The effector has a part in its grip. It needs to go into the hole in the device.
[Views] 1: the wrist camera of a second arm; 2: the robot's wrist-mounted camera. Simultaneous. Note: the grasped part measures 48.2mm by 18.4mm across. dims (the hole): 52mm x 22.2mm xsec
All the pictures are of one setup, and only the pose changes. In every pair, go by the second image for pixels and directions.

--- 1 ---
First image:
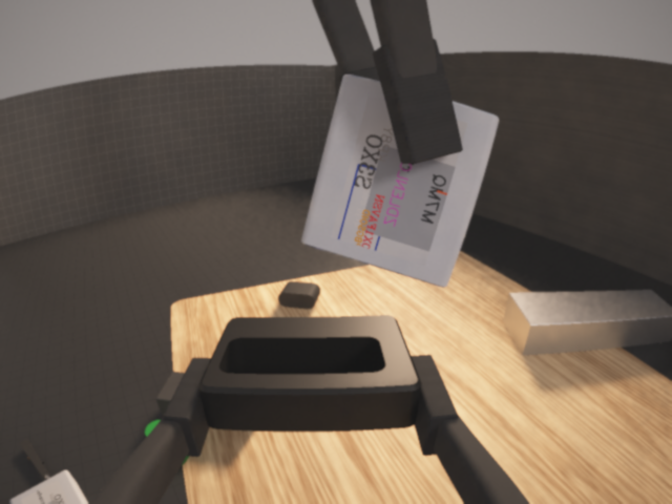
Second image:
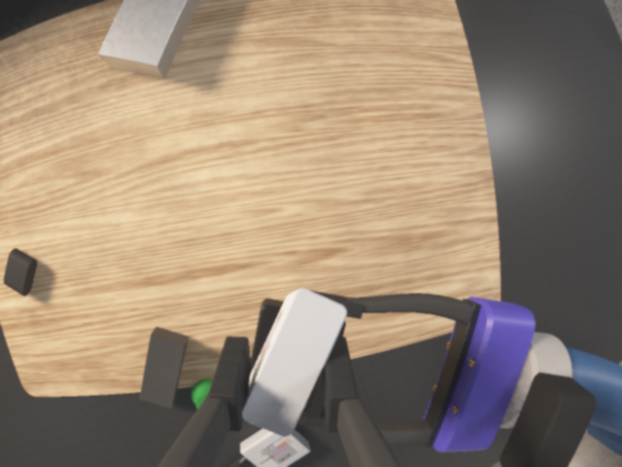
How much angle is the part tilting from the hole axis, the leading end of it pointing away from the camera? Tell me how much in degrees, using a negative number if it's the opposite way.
15
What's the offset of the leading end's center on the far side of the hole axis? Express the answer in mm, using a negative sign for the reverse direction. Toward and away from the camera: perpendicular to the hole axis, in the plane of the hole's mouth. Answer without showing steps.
-27.1
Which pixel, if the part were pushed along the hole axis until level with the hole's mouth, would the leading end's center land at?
(284, 328)
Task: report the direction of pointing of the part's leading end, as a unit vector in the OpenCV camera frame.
[-0.09, 0.18, 0.98]
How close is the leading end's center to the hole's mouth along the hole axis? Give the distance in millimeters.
27.4 mm

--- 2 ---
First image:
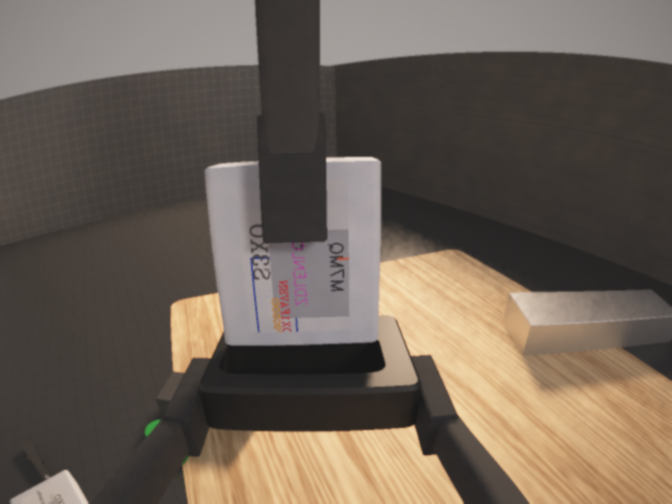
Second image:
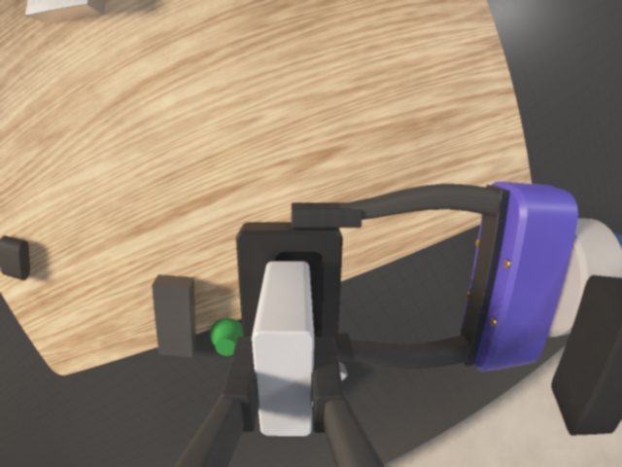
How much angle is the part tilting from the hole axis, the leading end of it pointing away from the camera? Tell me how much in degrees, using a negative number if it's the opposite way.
-1
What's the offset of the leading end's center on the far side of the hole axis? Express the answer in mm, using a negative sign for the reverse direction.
0.3
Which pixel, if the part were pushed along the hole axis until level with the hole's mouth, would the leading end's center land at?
(288, 303)
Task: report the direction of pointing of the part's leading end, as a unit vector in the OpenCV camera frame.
[0.00, -0.33, 0.94]
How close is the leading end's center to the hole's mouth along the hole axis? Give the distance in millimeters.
5.8 mm

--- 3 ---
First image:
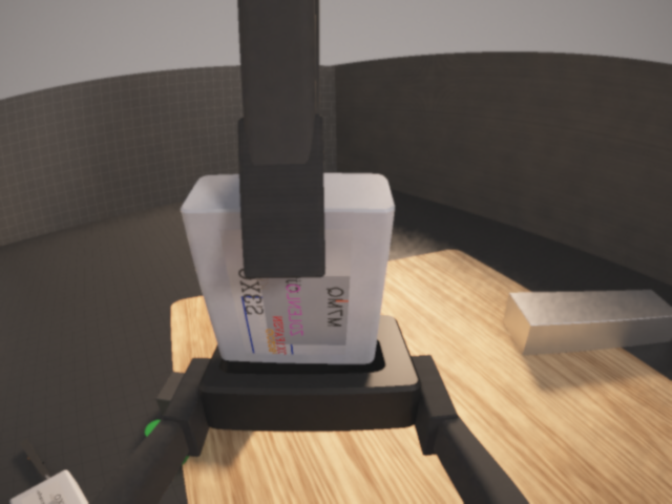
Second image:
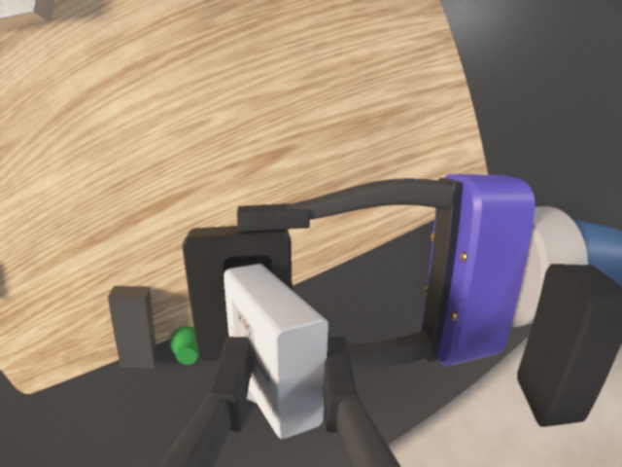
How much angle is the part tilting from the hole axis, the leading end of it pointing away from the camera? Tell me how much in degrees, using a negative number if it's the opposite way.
2
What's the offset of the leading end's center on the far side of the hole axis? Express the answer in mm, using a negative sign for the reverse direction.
1.6
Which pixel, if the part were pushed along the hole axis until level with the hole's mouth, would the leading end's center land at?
(246, 311)
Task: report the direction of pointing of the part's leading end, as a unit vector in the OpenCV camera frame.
[-0.46, -0.26, 0.85]
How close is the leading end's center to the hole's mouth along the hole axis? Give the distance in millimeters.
3.8 mm
